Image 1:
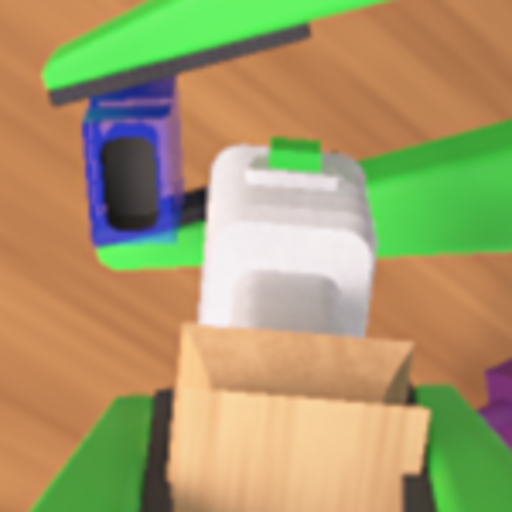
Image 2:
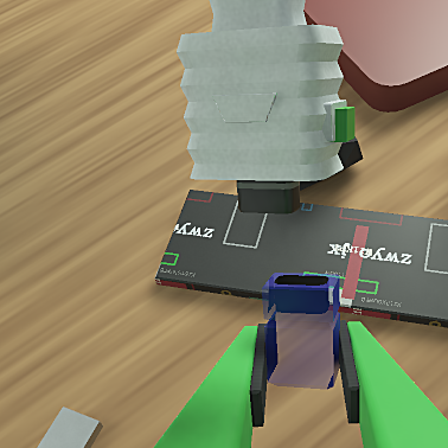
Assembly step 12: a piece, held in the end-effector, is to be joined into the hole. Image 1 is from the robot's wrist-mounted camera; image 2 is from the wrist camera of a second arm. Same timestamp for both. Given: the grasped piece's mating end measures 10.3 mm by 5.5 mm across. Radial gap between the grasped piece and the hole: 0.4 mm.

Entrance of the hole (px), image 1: [129, 184]
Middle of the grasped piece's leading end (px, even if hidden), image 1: [278, 244]
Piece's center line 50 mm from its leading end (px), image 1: [285, 449]
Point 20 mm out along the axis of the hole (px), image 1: [116, 241]
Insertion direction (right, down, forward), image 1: [0.04, -0.44, 0.90]
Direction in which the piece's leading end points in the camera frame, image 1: [0.04, -0.44, 0.90]
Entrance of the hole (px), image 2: [301, 280]
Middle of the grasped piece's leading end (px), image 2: [269, 209]
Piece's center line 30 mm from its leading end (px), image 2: [258, 12]
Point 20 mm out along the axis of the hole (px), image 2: [298, 182]
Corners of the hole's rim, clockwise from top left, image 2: [279, 274], [330, 276], [325, 285], [272, 284]
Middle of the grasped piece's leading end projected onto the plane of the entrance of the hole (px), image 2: [274, 308]
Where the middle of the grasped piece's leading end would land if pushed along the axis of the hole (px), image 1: [276, 193]
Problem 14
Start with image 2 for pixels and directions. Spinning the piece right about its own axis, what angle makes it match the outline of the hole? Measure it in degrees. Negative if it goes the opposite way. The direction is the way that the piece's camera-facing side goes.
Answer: 7.7
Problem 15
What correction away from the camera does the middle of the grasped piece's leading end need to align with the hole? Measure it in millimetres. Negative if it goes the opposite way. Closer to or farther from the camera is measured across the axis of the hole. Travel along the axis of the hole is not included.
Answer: 16
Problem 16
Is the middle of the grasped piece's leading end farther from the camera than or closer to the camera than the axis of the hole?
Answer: Closer
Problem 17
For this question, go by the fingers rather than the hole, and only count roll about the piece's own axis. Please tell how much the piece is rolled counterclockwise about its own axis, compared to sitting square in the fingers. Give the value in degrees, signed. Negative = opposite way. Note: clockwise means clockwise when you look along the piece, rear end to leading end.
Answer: -7.7
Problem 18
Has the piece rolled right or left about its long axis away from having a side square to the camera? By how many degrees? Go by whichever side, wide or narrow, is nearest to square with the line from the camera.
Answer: Left, 22.5°
